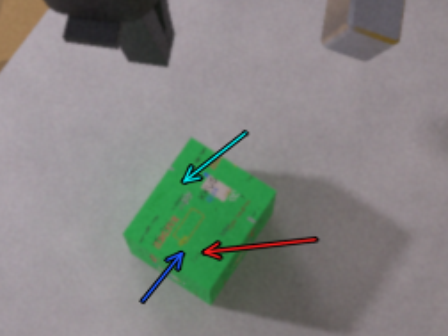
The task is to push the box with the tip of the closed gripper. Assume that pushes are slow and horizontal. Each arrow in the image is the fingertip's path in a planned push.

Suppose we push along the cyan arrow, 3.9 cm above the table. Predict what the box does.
It slides, and turns counterclockwise by about 30° (seen from above).
